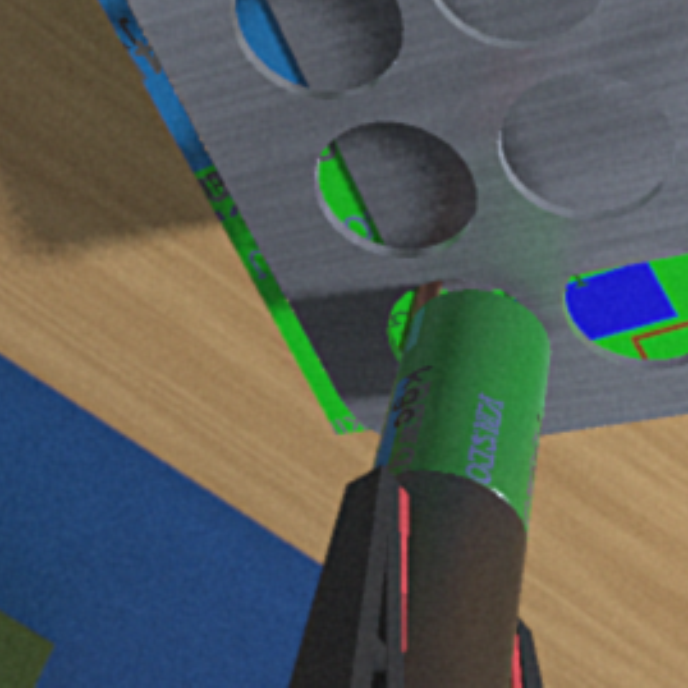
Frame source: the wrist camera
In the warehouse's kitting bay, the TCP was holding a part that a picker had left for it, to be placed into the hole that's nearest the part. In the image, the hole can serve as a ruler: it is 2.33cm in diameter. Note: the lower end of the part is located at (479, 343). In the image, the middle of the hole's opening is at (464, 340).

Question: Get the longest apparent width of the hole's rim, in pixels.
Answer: 156 px
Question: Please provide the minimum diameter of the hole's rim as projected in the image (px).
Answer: 116 px
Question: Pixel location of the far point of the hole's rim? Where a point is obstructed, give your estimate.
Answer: (453, 395)
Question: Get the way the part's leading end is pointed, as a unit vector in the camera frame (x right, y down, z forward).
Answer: [0.18, -0.50, 0.85]
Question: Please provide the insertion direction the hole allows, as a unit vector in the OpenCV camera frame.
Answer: [0.18, -0.50, 0.85]
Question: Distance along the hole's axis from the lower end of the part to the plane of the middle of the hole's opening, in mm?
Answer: 2.0 mm
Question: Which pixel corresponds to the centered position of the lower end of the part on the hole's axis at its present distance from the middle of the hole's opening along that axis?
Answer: (462, 349)
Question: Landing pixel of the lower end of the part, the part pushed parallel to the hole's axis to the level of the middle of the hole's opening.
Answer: (481, 334)
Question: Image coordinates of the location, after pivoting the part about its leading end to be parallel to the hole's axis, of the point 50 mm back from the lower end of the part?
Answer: (419, 646)
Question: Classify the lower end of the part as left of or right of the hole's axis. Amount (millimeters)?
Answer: right, 2.2 mm
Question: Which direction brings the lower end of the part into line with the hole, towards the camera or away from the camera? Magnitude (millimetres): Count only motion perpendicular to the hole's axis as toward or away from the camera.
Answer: away, 1.9 mm
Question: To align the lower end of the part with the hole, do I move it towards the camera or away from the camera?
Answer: away
